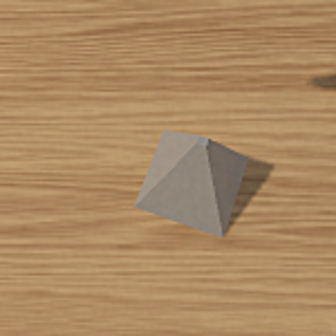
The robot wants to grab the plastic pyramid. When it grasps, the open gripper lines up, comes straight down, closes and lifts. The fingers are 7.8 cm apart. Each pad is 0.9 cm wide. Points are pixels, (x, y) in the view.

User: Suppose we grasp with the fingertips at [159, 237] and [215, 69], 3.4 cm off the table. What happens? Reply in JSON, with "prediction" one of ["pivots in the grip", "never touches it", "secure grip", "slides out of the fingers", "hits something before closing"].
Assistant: {"prediction": "secure grip"}
